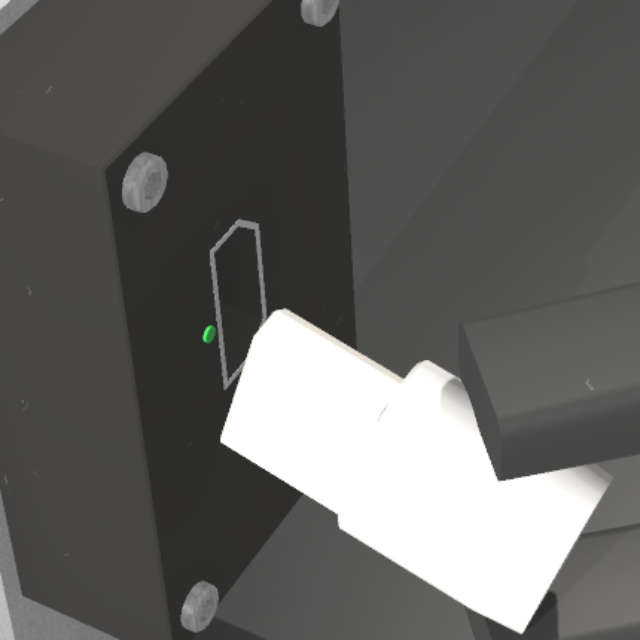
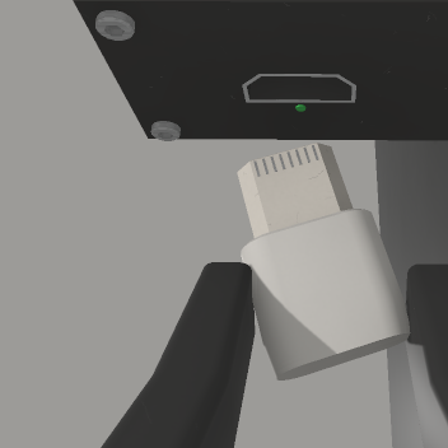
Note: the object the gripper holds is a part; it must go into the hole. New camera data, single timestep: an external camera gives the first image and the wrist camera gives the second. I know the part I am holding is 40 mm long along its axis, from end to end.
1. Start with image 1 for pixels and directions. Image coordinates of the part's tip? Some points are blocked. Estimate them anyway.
(253, 367)
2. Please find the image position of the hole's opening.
(240, 296)
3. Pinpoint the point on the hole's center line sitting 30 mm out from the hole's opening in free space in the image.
(469, 379)
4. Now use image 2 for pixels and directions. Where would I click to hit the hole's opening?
(299, 88)
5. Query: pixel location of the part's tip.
(284, 160)
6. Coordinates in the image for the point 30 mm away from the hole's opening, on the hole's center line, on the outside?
(294, 237)
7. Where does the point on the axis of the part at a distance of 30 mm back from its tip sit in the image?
(328, 301)
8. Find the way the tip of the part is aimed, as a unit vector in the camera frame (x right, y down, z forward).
[-0.29, -0.83, 0.48]
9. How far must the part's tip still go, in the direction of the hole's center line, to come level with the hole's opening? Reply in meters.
0.0095 m
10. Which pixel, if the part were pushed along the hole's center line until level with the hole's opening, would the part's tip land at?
(286, 119)
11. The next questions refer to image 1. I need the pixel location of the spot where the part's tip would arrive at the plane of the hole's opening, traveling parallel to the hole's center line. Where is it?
(181, 340)
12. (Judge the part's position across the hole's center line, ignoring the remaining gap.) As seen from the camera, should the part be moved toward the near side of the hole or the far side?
far
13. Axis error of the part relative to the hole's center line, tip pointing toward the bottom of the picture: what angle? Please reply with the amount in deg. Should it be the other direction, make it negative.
-11
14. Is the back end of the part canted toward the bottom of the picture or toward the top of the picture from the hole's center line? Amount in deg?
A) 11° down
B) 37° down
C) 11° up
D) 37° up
A
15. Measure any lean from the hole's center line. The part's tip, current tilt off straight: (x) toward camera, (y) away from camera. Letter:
x
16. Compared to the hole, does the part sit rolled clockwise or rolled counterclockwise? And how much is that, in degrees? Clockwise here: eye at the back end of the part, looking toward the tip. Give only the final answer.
0°
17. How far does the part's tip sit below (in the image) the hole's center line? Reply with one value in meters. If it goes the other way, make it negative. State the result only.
0.0070
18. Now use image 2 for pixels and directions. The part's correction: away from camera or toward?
Toward the camera.
